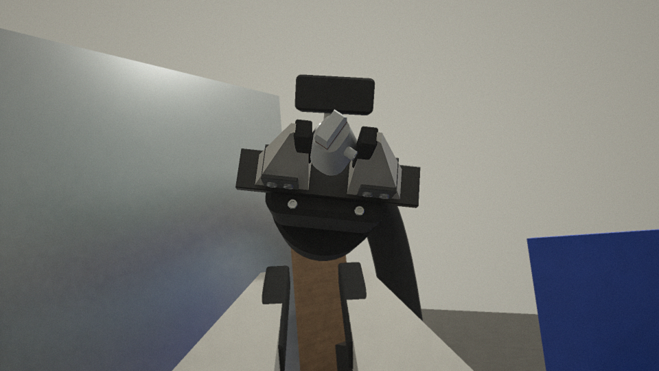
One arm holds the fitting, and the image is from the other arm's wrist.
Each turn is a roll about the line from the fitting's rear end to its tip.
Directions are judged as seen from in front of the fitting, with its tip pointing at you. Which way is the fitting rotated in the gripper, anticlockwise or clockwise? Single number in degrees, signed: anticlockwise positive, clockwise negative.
-29

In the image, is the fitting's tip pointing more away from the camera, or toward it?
toward
